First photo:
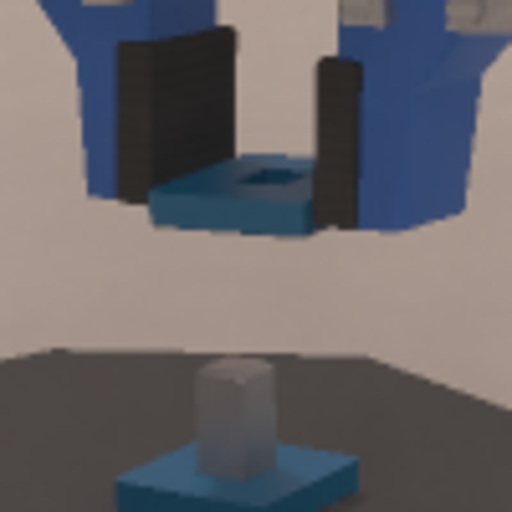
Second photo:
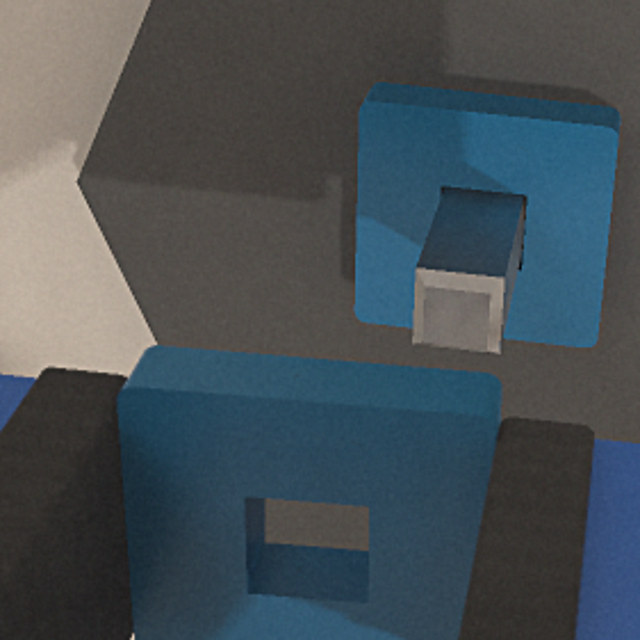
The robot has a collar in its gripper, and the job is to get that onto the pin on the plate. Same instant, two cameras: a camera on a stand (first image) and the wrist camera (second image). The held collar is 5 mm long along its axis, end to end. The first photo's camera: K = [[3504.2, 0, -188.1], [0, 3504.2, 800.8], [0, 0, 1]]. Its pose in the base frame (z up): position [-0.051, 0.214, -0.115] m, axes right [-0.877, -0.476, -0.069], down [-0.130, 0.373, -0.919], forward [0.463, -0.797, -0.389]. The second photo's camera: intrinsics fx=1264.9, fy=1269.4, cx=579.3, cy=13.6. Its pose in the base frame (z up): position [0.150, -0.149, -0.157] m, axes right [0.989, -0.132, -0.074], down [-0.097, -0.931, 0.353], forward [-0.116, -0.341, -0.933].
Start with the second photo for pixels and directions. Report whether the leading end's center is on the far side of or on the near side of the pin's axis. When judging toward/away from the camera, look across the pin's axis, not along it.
far side
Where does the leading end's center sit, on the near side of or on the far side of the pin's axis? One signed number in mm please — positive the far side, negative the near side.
3.1
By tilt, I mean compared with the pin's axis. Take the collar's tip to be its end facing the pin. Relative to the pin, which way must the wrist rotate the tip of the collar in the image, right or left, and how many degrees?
Right, 2 degrees
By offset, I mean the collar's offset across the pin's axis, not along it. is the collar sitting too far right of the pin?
no
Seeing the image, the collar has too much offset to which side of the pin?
The left
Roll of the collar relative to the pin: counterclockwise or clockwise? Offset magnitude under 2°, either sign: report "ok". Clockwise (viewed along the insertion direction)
ok
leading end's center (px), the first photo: (276, 212)
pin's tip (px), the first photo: (234, 363)
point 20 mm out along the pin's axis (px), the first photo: (231, 215)
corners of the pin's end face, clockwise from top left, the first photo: (205, 365), (229, 355), (263, 360), (240, 371)
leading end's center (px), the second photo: (323, 501)
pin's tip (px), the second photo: (456, 318)
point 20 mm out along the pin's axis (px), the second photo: (408, 483)
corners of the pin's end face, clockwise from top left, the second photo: (424, 286), (490, 293), (486, 349), (422, 342)
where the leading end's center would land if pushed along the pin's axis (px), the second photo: (387, 328)
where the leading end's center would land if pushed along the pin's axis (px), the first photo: (278, 365)
